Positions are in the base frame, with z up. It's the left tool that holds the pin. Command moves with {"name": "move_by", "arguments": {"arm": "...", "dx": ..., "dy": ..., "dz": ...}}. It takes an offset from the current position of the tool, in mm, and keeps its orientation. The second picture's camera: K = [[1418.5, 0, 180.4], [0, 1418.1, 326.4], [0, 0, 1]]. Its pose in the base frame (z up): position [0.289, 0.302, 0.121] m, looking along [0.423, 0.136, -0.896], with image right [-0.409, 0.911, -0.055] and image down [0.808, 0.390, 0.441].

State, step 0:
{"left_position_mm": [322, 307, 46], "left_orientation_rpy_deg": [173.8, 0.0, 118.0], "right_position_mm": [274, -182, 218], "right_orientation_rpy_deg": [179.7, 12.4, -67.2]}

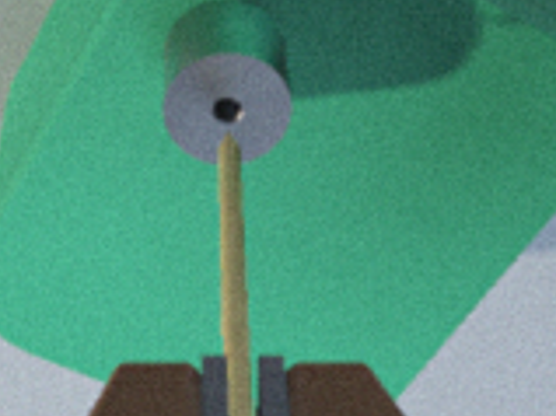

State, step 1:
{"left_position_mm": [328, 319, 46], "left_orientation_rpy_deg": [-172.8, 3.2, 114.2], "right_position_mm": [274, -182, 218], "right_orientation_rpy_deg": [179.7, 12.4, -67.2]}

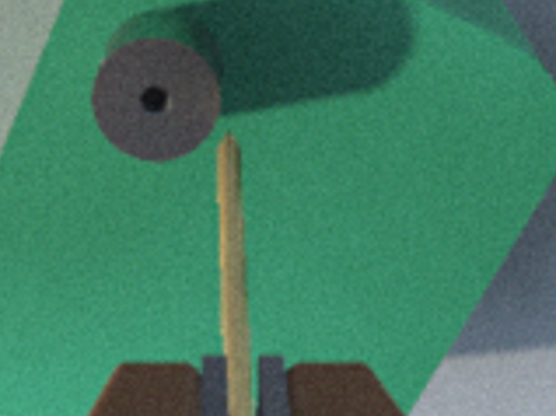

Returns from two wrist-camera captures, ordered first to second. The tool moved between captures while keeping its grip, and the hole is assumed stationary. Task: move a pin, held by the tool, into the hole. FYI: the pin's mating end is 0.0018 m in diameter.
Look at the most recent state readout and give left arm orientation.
[-172.8, 3.2, 114.2]
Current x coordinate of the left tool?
328 mm
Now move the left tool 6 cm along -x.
{"name": "move_by", "arguments": {"arm": "left", "dx": -60, "dy": 0, "dz": 0}}
